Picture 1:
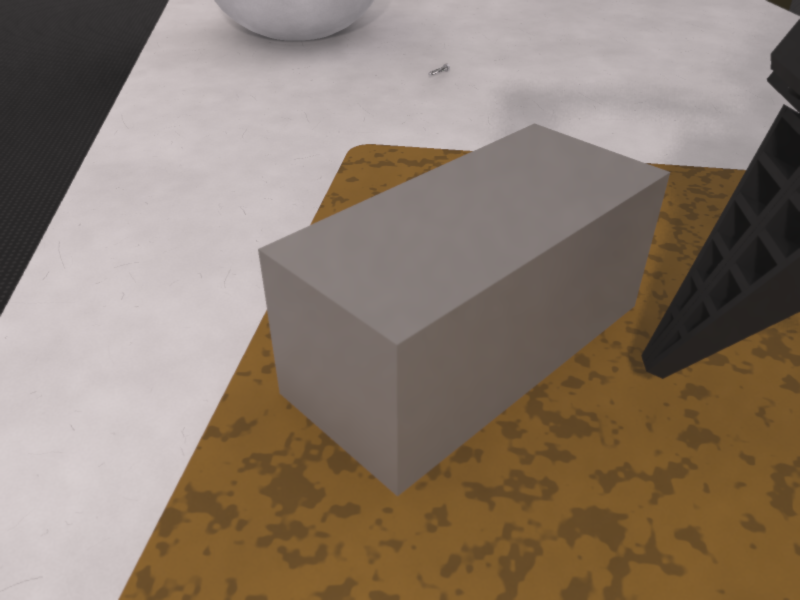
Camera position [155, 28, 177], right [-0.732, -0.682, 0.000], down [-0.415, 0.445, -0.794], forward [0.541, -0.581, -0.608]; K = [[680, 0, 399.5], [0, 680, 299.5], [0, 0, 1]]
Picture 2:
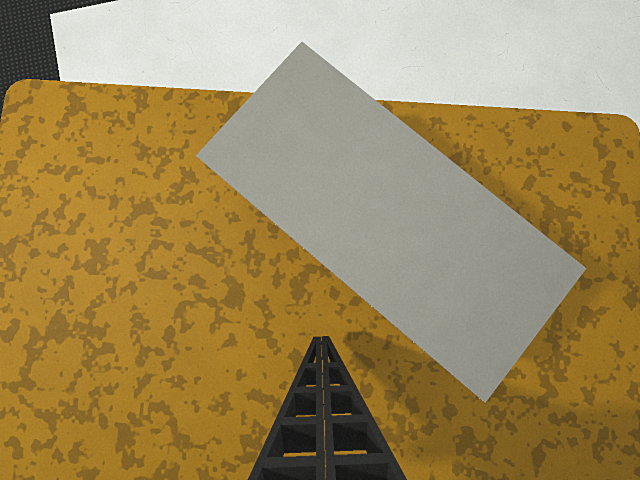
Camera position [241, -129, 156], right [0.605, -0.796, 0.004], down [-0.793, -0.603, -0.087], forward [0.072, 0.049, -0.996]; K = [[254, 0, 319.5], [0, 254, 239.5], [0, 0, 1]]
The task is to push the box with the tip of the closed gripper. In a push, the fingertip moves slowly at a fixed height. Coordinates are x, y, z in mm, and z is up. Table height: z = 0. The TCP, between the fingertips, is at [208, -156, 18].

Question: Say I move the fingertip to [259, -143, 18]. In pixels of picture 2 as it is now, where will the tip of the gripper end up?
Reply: [358, 250]

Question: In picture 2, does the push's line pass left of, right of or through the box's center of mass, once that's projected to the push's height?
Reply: Through it

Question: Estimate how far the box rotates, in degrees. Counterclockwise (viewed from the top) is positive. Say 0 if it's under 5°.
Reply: 0

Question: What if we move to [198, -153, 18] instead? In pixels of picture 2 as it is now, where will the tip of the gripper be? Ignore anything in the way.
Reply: [306, 353]

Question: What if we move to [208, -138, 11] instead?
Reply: [296, 318]

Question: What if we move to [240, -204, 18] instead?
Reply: [430, 349]
